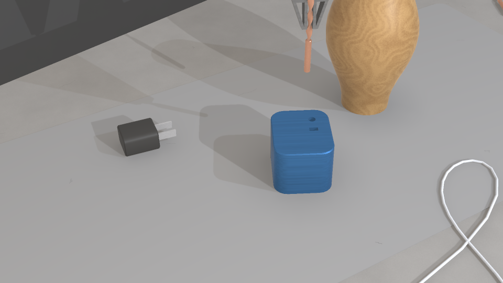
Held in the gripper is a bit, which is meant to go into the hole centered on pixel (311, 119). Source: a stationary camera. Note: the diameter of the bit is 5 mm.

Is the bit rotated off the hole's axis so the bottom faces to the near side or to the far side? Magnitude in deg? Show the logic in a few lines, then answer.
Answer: If it were straight, the bit would be seen about 58° from end-on
It's seen about 54° from end-on
Its top leans 58 - 54 = 4° to the near side, so its bottom points to the far side
So: 4° to the far side
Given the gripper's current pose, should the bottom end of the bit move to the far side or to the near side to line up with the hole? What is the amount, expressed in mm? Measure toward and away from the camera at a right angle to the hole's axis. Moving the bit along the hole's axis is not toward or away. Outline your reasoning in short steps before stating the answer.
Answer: Bottom at (306, 71), hole at (311, 119)
Gap along the axis ≈ 29.2 mm
Pushed straight in, it lands at (305, 101)
Its miss has a component of 17.2 px to the far side
Scale that way ≈ 0.73 px/mm
Offset = 17.2 / 0.73 = 23.6 mm
So: 23.6 mm to the near side
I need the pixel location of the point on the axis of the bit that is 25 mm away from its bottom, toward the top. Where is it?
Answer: (308, 44)
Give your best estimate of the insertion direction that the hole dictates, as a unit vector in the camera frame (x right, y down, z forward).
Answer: [0.02, 0.79, 0.62]
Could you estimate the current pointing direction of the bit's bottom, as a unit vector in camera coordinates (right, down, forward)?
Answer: [0.01, 0.74, 0.67]
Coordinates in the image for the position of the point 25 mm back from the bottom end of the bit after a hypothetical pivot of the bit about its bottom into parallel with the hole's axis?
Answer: (308, 43)
